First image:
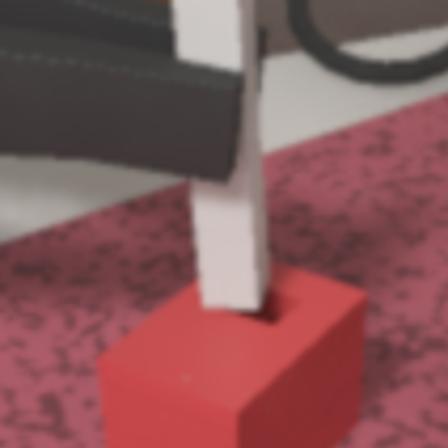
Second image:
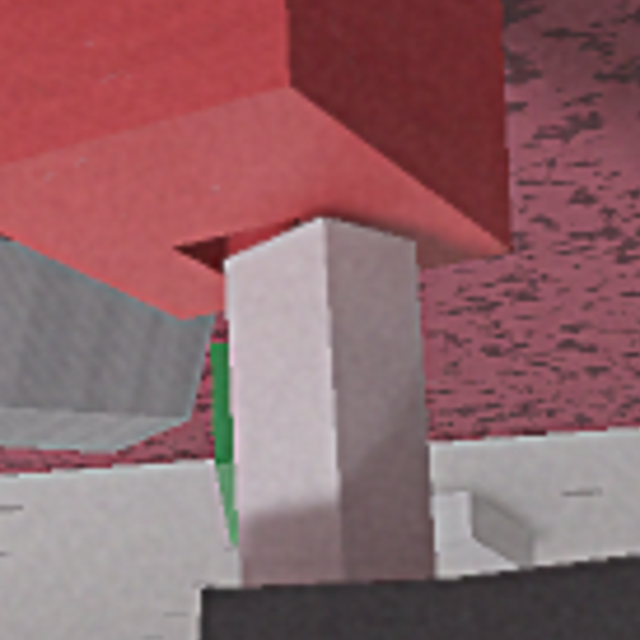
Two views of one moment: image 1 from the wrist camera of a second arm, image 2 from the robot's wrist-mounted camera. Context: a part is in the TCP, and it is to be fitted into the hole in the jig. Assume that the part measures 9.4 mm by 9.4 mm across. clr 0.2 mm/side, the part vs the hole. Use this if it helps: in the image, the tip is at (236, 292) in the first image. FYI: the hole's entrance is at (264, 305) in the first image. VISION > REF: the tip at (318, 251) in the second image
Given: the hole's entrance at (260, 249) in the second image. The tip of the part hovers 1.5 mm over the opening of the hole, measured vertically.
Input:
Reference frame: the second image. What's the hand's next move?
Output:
Swing the part's back end 3 degrees away from the camera, pivoting on its tip. Roll it 20 degrees clockwise, as seen from its back end. Shift the part 4 mm left and 3 mm away from the camera. Then push it straight in.

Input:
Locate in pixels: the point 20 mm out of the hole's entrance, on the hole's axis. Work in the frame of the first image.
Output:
(264, 198)

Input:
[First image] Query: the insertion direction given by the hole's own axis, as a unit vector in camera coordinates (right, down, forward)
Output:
[-0.01, 0.74, 0.67]

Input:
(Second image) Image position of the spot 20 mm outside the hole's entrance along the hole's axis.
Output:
(270, 510)

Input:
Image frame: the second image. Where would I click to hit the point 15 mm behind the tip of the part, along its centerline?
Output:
(330, 448)

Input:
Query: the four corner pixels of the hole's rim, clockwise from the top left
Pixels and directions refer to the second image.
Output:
(170, 247), (297, 218), (350, 251), (227, 277)

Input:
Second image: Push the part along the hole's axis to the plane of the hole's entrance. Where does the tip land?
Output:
(318, 231)

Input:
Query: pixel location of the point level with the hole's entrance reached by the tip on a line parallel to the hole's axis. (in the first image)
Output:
(236, 299)
